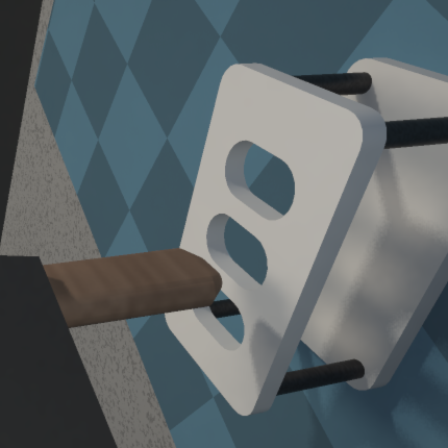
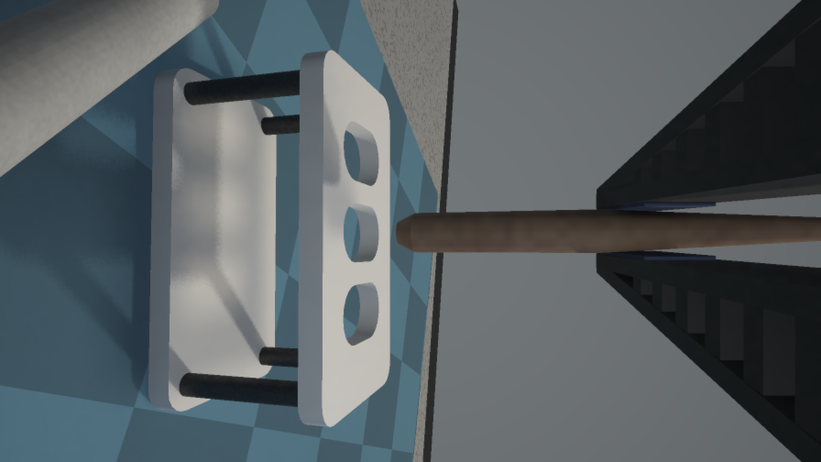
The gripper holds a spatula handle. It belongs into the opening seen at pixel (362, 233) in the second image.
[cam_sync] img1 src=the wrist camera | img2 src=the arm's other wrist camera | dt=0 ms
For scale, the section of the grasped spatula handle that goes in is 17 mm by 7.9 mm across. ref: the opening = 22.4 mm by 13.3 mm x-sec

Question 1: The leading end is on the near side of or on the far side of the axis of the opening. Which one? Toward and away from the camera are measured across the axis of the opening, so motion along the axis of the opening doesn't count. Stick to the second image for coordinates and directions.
near side

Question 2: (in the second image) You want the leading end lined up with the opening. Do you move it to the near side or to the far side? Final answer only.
far side

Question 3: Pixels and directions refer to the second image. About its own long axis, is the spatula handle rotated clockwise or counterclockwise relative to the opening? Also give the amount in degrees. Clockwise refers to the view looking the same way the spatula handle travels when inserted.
counterclockwise, 2°
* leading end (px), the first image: (208,274)
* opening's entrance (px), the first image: (234,251)
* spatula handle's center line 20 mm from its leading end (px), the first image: (124,285)
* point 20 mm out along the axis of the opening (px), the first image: (157,261)
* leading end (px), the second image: (403,232)
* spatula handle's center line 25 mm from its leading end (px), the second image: (524,231)
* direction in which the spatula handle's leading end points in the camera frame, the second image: [-0.96, 0.01, 0.27]
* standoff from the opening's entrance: 12.0 mm
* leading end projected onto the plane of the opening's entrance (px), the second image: (350,233)
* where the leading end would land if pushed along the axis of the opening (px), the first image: (254,267)

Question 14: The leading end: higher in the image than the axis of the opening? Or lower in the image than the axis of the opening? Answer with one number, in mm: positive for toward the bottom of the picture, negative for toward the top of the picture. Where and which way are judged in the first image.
4.3

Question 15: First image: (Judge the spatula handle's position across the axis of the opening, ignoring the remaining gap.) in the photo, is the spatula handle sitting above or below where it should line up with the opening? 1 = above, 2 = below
2
